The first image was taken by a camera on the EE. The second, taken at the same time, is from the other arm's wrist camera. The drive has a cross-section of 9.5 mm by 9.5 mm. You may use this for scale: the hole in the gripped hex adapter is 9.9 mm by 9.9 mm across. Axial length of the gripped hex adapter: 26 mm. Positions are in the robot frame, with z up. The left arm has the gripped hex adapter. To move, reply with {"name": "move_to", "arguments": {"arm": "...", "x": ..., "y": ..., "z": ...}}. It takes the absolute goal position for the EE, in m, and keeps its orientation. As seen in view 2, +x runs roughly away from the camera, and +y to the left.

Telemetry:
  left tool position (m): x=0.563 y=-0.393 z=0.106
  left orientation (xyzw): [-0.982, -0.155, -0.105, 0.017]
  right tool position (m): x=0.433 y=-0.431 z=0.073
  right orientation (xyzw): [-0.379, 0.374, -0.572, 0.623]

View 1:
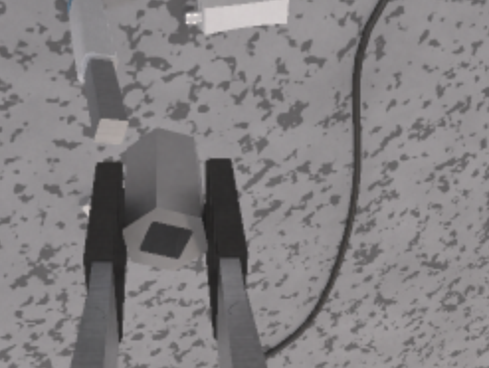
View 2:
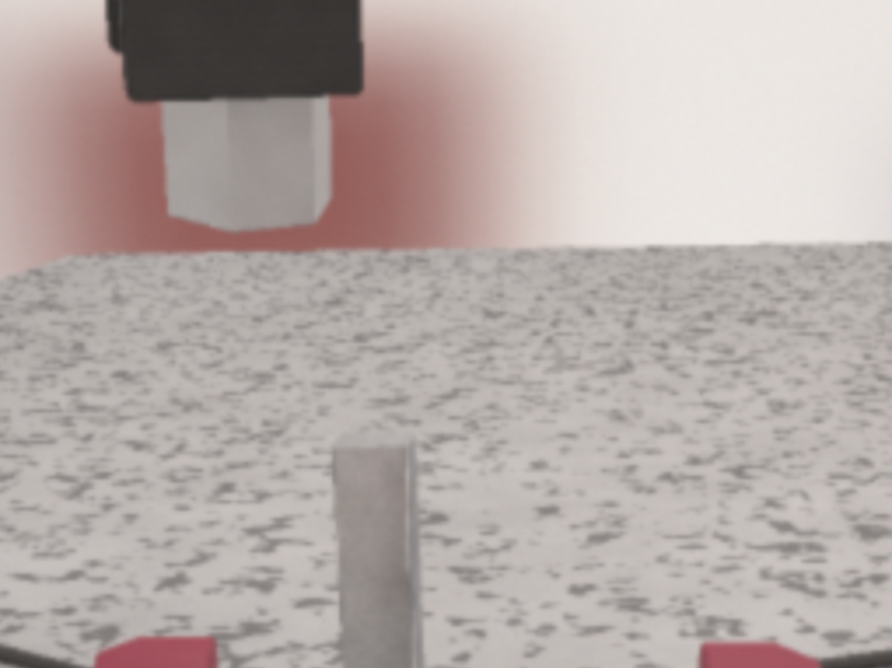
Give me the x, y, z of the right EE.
x=0.433 y=-0.431 z=0.073

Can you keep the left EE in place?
{"name": "move_to", "arguments": {"arm": "left", "x": 0.563, "y": -0.393, "z": 0.106}}
